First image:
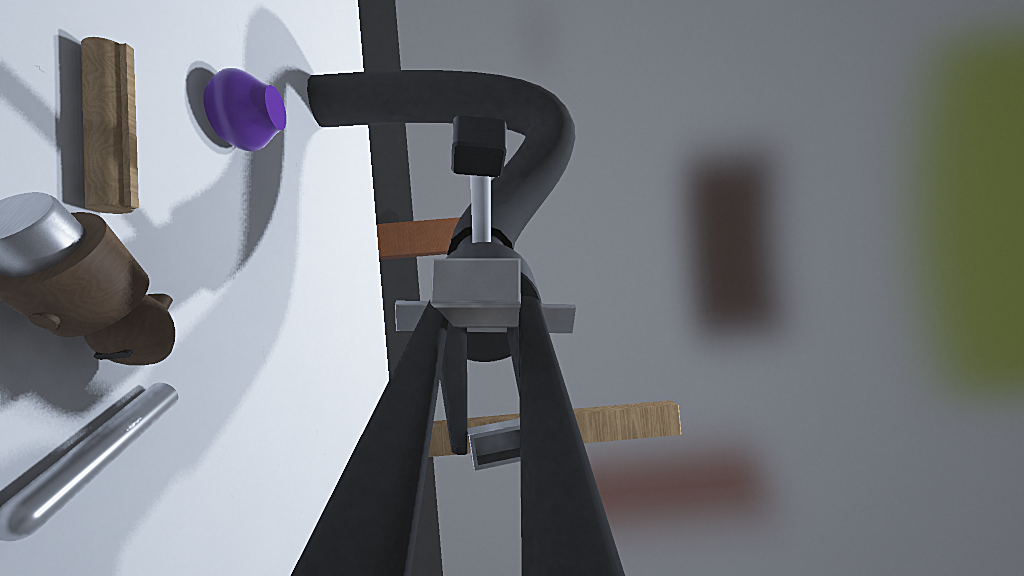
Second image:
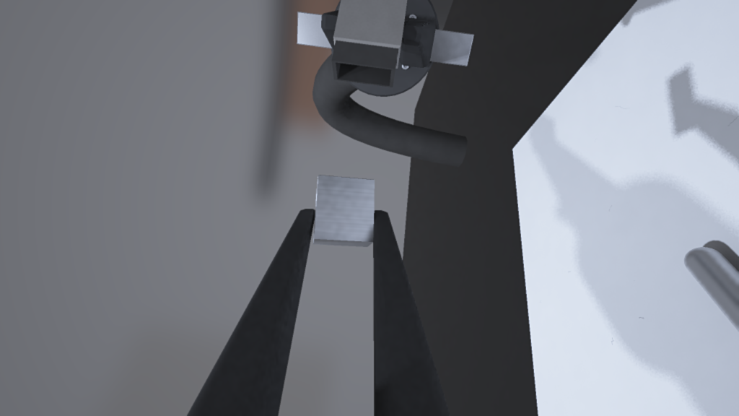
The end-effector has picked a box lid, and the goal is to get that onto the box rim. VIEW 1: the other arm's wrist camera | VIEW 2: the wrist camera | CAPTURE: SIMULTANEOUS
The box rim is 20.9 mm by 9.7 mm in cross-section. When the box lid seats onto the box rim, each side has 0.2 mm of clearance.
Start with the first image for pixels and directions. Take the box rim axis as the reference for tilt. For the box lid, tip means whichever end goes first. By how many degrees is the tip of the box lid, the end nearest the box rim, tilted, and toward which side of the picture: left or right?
7° to the right
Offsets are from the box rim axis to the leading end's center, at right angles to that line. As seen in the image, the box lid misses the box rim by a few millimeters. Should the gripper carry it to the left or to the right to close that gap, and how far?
To the left, 5.5 mm
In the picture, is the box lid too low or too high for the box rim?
It's too low in the picture.
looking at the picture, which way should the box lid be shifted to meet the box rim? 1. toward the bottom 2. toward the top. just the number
2
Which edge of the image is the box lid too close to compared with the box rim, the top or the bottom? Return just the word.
bottom
